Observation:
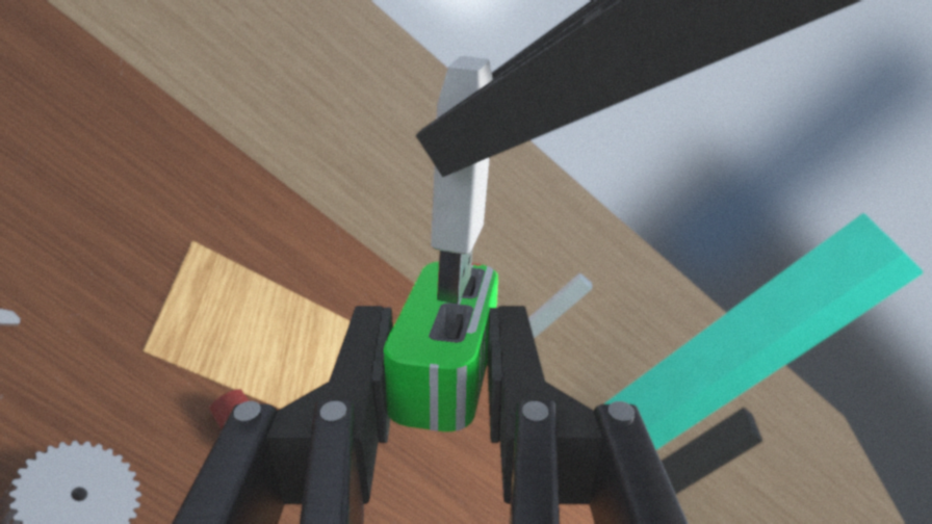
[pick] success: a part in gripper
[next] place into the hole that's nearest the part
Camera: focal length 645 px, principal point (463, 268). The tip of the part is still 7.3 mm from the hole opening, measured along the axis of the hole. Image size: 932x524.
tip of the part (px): (454, 288)
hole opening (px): (451, 322)
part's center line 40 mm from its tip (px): (467, 95)
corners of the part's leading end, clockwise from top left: (450, 272), (470, 275), (458, 305), (436, 301)
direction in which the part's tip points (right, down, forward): [-0.06, 0.86, 0.50]
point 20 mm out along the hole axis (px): (453, 235)
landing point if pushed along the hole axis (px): (453, 317)
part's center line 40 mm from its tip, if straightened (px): (457, 93)
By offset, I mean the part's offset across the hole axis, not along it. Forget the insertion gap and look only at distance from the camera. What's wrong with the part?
Too far from the camera.
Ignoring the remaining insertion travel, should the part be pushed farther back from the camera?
No.
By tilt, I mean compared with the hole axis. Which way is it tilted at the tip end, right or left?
left
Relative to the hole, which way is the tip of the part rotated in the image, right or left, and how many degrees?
Left, 2 degrees
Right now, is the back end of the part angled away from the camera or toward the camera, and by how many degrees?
Toward the camera, 2 degrees
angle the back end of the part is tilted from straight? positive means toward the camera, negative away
+2°
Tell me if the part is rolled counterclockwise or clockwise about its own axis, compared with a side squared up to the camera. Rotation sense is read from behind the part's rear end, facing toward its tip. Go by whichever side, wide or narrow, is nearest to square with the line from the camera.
clockwise
